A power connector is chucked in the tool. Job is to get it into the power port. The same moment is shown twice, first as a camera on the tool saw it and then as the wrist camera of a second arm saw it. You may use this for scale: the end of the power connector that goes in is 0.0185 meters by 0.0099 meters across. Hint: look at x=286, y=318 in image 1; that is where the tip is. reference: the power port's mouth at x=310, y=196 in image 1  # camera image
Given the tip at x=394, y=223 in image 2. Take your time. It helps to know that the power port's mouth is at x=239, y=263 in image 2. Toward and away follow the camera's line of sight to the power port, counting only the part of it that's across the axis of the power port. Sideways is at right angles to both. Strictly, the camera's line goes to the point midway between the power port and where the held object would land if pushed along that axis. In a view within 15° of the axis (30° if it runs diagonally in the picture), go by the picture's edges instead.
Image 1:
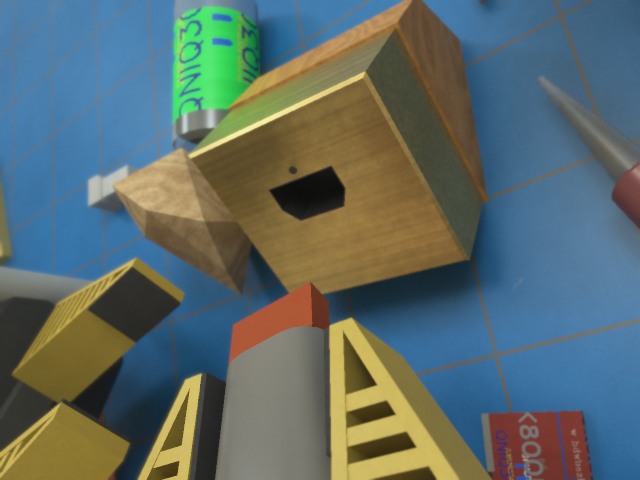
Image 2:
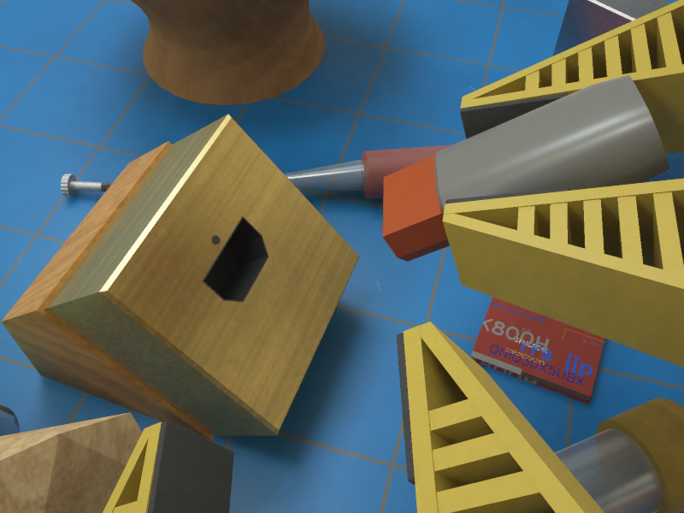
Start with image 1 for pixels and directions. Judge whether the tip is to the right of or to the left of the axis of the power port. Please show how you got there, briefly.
Tip at x=286, y=318, power port at x=310, y=196
Gap along the axis ≈ 38.3 mm
Pushed straight in, it lands at x=344, y=207
Its miss has a component of 35.5 px to the right
Scale that way ≈ 4.11 px/mm
Offset = 35.5 / 4.11 = 8.6 mm
Answer: right

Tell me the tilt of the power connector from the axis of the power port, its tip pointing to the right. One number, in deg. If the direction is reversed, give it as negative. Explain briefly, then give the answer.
Tip at x=286, y=318
30 mm back along its center line: x=284, y=450
If it were straight, that would be at x=216, y=449
The difference has a component of 57.9 px to the right
At about 6.33 px/mm, that's 57.9 / 6.33 = 9.1 mm
Its back end leans asin(9.1 / 30) = 18° that way, so its tip points to the left
Answer: -18

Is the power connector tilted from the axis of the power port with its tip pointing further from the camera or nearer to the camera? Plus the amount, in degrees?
13° further

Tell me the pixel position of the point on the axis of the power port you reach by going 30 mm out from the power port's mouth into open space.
x=261, y=275

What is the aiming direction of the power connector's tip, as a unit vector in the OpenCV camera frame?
[-0.04, -0.58, 0.81]

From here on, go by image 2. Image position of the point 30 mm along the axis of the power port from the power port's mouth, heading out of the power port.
x=333, y=236

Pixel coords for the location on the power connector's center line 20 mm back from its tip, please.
x=490, y=184

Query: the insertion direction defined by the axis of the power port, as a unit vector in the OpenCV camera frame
[-0.71, 0.18, 0.68]

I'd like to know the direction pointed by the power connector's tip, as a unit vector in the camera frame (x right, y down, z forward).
[-0.86, 0.34, 0.37]

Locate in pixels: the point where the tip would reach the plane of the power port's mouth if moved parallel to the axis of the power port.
x=269, y=258
